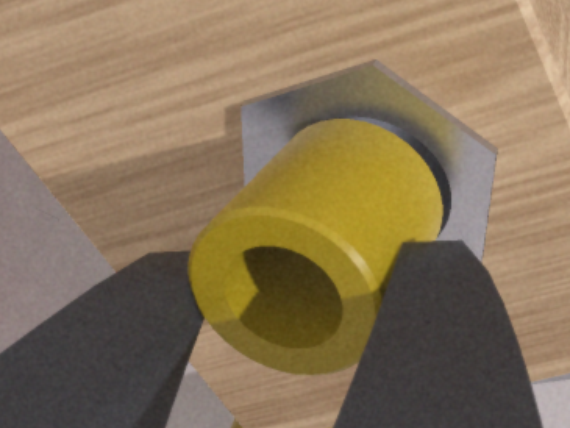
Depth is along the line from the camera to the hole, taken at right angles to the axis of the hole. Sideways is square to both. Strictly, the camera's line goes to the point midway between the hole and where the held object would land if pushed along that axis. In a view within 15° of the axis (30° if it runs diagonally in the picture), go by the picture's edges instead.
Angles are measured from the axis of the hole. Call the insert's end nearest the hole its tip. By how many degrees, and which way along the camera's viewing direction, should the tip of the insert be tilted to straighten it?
3° toward the camera
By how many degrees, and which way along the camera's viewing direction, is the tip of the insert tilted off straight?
3° away from the camera
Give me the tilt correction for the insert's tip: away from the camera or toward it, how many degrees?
Toward the camera, 3°
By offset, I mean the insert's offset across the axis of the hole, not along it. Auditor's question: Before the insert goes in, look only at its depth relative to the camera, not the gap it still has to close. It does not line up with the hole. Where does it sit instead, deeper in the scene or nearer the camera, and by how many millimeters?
Nearer the camera, 0.7 mm
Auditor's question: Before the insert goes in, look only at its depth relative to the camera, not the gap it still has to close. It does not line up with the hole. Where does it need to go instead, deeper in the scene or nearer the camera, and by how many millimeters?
Deeper in the scene, 0.7 mm
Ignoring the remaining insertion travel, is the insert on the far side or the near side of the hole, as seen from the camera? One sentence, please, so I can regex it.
It is on the near side.
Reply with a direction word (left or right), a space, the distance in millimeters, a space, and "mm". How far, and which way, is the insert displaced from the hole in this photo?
left 0.7 mm
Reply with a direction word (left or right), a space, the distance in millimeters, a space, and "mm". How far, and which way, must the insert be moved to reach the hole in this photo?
right 0.7 mm
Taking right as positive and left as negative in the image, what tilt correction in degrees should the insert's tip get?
-8°
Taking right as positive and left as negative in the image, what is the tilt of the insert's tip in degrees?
8°
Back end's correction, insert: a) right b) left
a
